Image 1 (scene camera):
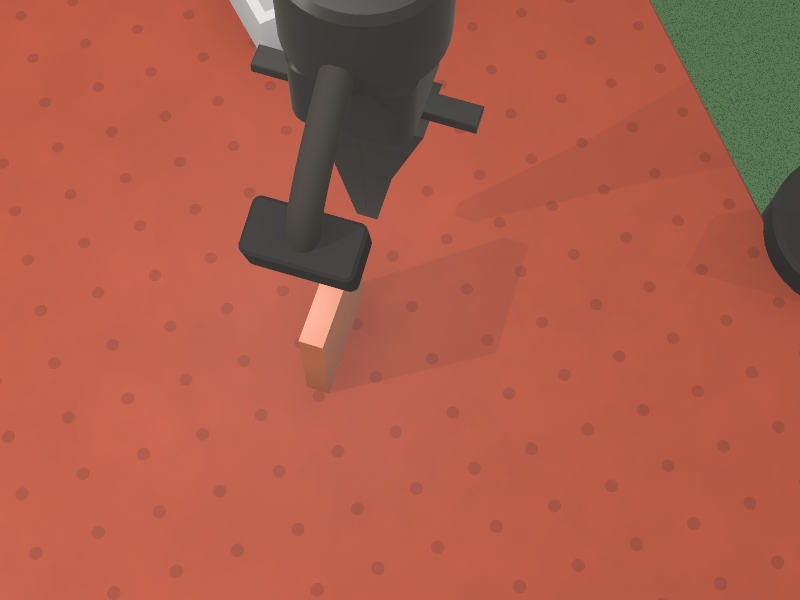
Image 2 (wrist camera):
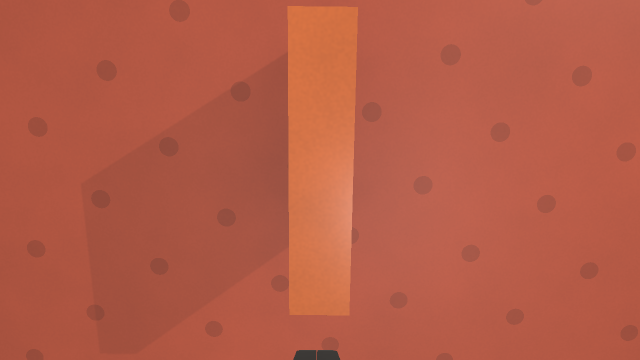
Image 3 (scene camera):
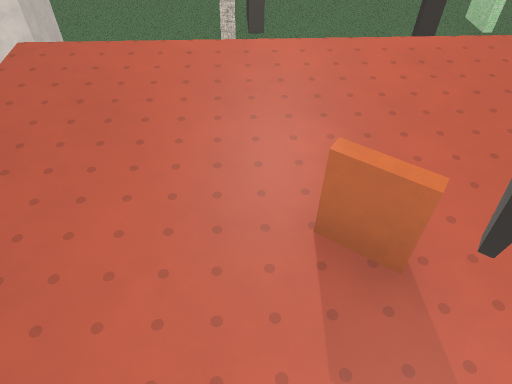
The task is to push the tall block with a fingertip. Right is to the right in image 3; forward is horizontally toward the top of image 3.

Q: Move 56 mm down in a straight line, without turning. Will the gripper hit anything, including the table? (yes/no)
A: yes
